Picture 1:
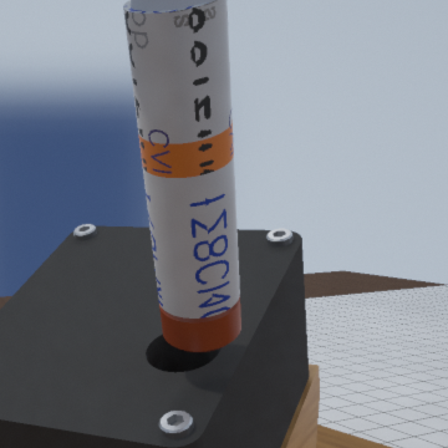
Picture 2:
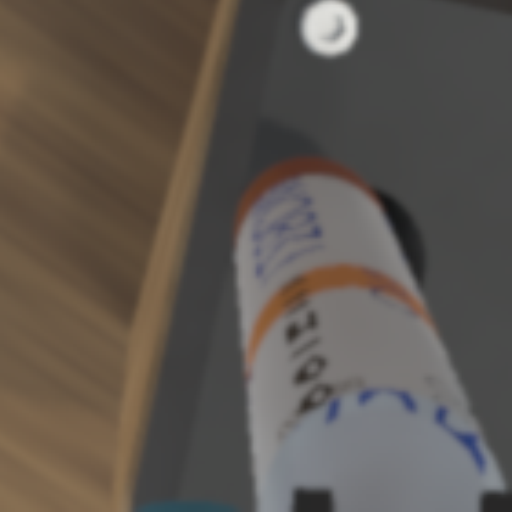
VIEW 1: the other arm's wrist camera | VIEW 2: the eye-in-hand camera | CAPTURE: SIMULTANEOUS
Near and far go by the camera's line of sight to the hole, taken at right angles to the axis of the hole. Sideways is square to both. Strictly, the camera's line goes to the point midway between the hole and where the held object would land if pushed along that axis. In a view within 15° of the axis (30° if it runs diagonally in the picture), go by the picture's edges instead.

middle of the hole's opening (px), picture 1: x=182, y=349
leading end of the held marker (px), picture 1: x=202, y=332
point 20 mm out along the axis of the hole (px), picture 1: x=169, y=269
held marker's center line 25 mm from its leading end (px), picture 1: x=192, y=220
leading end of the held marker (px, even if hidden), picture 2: x=309, y=232
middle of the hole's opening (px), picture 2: x=352, y=261
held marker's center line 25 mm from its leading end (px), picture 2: x=330, y=314
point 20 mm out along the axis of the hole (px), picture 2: x=385, y=324
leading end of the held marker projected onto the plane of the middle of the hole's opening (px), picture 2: x=299, y=211
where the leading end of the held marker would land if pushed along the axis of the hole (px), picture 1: x=206, y=363

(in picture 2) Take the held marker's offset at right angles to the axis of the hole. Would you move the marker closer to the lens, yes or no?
No

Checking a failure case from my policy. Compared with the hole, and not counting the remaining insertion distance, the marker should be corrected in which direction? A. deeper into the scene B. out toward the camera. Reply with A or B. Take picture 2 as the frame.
A
